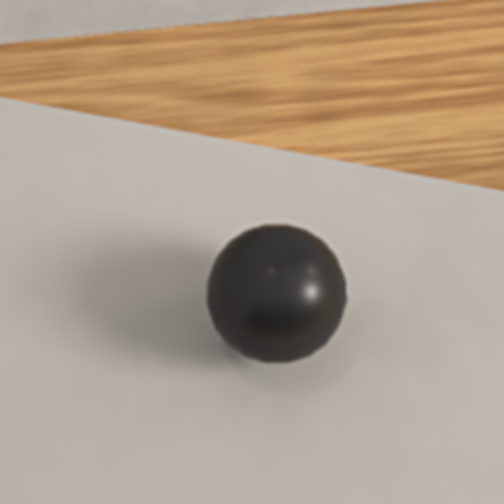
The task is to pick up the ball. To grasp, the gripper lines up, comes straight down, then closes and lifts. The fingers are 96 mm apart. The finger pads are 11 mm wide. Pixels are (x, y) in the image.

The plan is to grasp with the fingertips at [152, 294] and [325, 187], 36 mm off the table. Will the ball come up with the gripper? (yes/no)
no
